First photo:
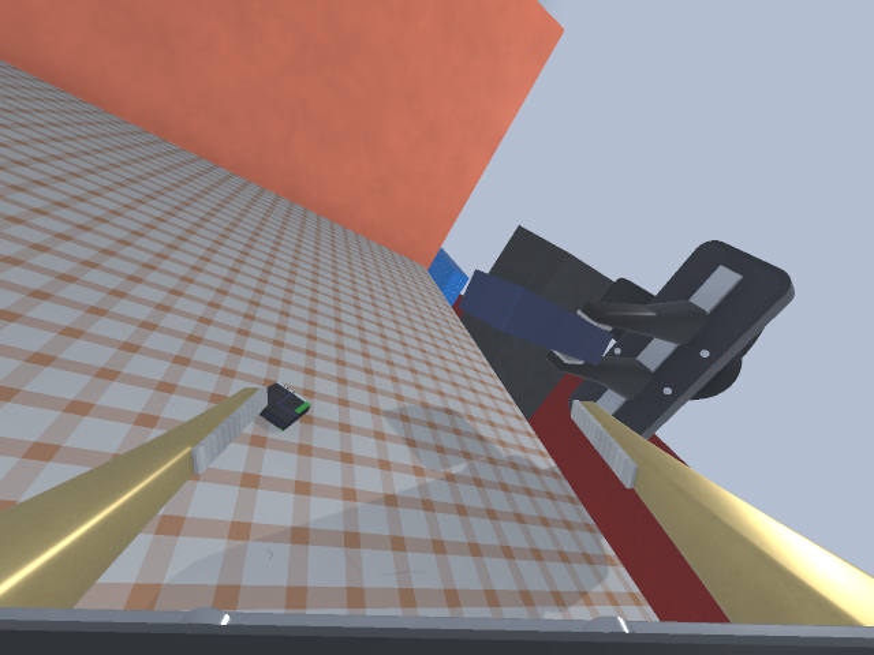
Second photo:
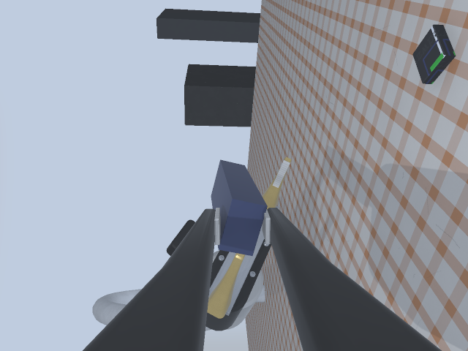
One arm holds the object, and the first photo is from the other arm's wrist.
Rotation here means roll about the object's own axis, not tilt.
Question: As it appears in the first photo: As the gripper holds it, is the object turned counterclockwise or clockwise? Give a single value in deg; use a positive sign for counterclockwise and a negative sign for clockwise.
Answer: 15
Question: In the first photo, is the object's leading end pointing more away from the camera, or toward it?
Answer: toward
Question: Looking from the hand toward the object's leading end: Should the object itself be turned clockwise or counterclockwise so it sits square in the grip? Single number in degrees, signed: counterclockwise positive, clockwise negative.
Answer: 15
